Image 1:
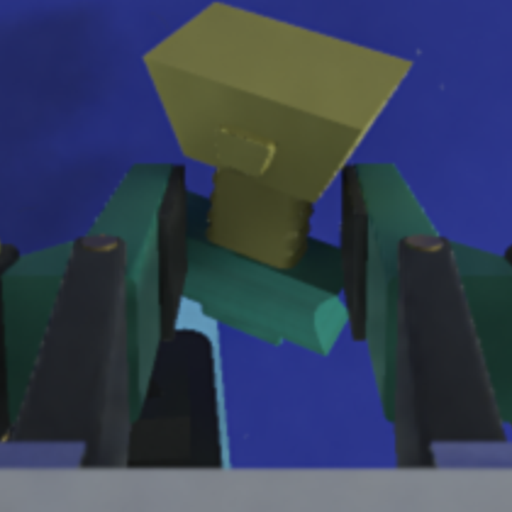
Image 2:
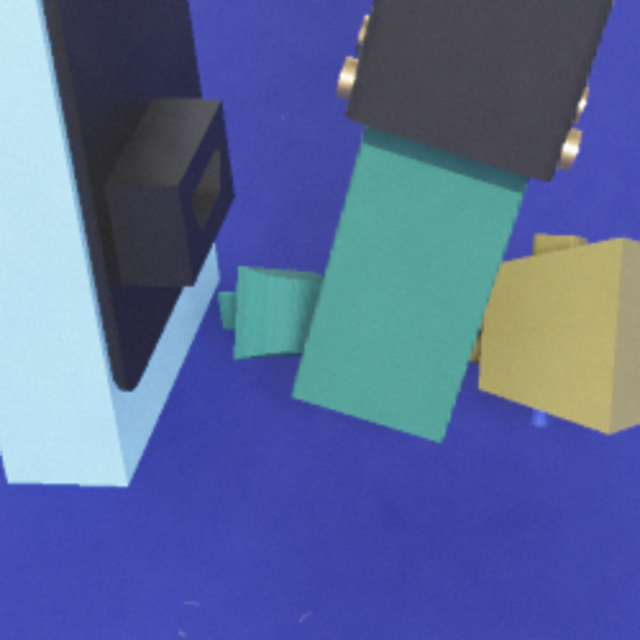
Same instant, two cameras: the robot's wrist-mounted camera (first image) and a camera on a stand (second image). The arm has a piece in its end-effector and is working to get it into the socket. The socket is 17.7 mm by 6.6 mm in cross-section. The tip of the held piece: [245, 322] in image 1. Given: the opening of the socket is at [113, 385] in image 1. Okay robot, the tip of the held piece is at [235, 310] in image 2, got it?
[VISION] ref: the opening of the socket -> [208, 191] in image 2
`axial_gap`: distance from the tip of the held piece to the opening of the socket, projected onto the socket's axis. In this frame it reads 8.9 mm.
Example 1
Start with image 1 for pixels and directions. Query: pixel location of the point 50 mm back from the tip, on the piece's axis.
[277, 89]

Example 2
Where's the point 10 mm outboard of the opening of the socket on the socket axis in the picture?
[112, 345]

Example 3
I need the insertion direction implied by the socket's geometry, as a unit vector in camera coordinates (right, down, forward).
[-0.04, 0.87, 0.50]

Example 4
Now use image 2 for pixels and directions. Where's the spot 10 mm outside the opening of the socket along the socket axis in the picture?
[275, 192]

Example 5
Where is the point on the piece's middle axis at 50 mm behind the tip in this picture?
[594, 333]

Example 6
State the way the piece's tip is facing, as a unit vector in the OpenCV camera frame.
[-0.98, -0.09, 0.20]

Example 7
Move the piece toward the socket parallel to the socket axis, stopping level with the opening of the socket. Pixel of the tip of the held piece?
[173, 309]

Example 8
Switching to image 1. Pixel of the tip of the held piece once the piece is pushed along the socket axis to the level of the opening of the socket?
[243, 357]

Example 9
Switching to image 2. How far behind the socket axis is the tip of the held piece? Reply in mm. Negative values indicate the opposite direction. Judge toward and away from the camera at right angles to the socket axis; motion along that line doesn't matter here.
-18.4

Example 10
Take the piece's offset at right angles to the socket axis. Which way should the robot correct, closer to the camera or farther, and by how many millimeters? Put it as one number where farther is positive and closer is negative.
+18.4 mm

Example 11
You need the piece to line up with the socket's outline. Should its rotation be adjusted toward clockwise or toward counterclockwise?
It should be adjusted toward counterclockwise.

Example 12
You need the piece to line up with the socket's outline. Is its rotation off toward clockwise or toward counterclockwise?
It's off toward clockwise.

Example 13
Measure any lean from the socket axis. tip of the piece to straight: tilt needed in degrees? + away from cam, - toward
-4°

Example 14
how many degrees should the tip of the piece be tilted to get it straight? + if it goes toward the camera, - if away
+4°

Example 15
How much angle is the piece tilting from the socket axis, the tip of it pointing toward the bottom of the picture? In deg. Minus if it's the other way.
-2

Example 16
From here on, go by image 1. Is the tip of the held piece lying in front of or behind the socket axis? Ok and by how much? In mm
Behind, 6.2 mm
